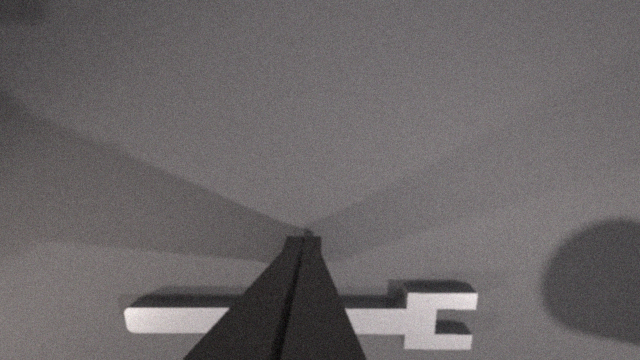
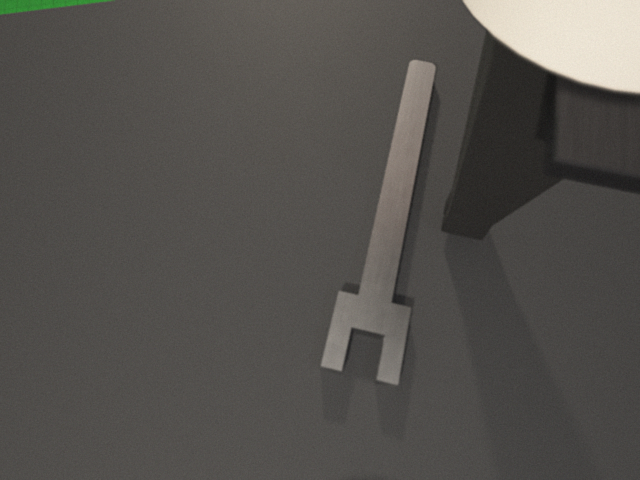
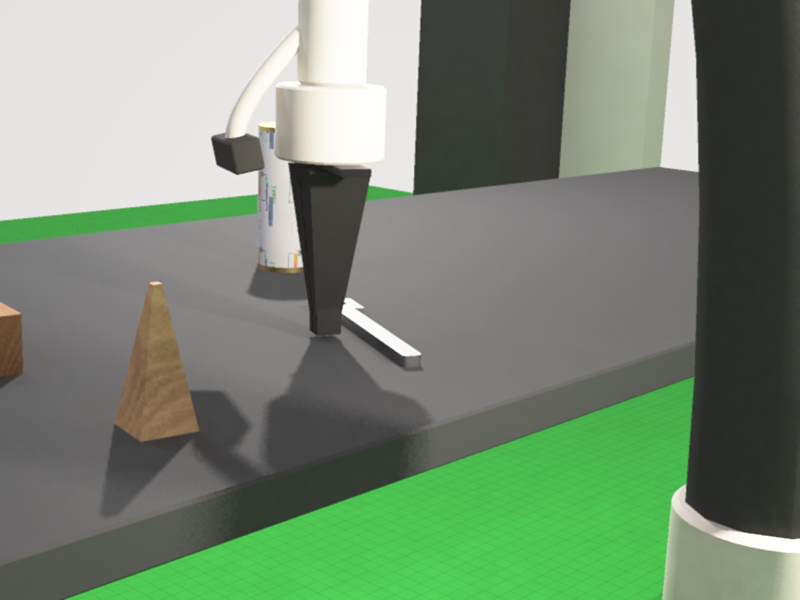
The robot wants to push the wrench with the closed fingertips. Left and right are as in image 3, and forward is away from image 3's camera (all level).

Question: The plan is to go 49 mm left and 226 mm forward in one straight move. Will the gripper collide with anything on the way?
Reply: Yes
